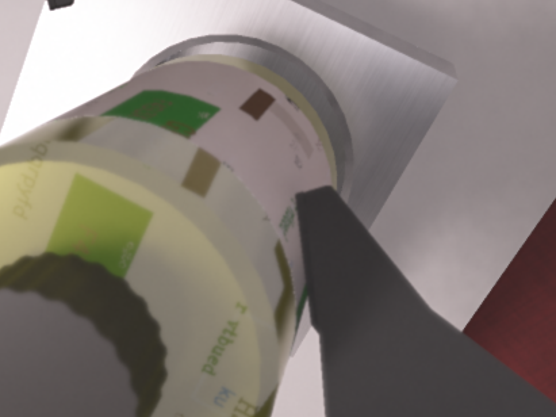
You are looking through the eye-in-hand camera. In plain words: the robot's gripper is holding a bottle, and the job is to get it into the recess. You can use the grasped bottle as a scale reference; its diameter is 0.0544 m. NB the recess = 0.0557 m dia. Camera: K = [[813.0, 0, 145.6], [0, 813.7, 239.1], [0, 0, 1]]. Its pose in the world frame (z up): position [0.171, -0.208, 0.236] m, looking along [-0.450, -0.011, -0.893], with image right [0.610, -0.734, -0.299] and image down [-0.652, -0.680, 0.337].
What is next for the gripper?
It's lined up and straight, so slide it straight in.
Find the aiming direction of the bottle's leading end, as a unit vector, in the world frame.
[0.00, 0.00, -1.00]
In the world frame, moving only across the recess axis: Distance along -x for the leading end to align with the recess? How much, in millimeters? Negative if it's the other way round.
0.2
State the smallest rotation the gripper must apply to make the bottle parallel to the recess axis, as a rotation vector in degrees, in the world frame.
[0, 0, 0]
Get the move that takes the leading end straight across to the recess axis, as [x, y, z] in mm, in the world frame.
[-0.2, 0.1, 0.0]
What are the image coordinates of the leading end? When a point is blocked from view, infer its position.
(212, 177)
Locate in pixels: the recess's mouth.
(223, 164)
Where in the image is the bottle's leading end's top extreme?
(216, 62)
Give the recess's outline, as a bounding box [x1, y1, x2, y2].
[111, 43, 344, 272]
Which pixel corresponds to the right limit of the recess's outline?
(344, 173)
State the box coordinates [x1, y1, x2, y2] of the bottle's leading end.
[106, 62, 327, 281]
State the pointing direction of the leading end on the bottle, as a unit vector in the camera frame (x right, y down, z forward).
[0.30, -0.33, 0.89]
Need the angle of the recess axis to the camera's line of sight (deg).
19°
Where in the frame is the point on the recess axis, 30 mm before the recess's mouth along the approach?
(191, 201)
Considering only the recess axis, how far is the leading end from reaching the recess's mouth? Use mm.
11.9 mm
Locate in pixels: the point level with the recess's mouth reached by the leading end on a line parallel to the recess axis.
(224, 163)
